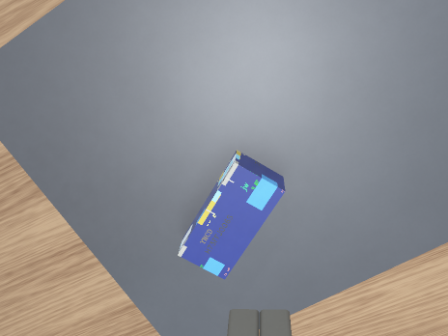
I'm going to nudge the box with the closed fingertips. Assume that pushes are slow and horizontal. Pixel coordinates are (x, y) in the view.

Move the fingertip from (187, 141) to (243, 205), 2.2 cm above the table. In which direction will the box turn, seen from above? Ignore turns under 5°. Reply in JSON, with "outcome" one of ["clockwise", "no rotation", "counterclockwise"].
{"outcome": "clockwise"}
